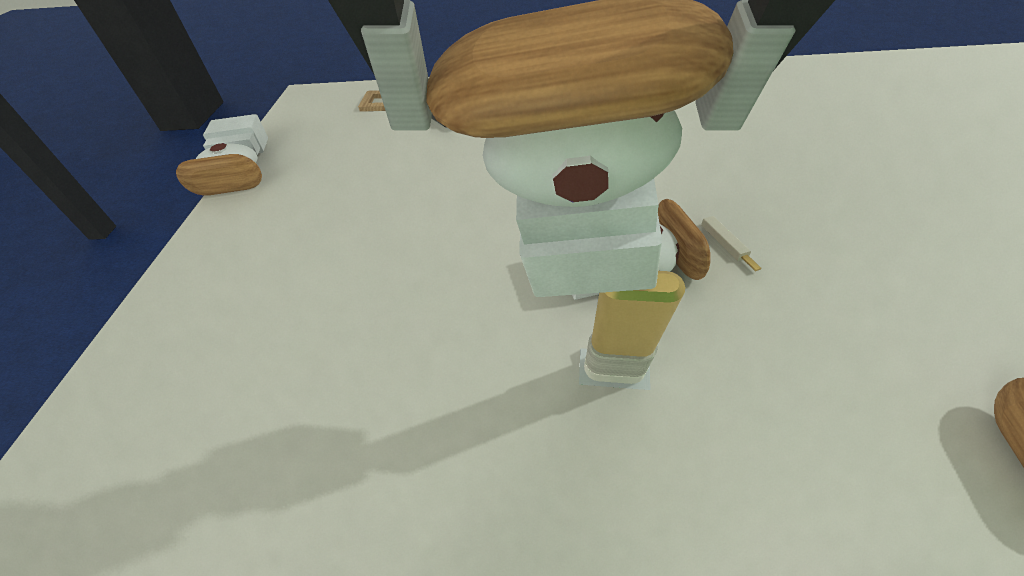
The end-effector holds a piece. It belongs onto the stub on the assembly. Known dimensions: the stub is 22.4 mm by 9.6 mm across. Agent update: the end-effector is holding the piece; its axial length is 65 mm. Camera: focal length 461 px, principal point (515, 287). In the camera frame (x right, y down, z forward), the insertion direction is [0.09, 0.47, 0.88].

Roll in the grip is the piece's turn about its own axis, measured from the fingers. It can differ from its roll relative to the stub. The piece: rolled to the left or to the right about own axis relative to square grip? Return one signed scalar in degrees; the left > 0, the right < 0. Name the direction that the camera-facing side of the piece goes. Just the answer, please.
+1
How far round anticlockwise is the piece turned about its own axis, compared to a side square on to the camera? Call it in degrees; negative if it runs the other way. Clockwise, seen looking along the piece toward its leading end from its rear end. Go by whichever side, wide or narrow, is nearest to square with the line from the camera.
-2
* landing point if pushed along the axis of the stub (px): (591, 266)
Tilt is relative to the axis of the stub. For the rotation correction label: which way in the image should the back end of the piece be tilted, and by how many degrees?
Right, 7°
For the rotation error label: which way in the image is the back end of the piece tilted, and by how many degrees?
Left, 7°
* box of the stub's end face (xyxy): [609, 271, 679, 292]
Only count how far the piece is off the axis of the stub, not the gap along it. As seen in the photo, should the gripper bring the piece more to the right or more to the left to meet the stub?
It should bring it more to the right.
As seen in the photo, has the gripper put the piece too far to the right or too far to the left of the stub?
It has put it too far to the left.
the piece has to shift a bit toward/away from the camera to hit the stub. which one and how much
toward, 1.3 mm
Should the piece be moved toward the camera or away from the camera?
toward the camera
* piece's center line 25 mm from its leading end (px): (585, 204)
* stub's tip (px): (643, 281)
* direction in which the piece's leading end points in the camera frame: [0.20, 0.48, 0.85]
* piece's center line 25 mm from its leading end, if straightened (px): (598, 205)
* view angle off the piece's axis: 32 degrees
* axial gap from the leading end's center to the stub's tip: 2.1 mm
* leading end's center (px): (591, 262)
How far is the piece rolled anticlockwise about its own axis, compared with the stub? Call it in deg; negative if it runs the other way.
+5
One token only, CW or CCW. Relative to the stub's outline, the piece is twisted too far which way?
CCW
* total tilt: 7 degrees
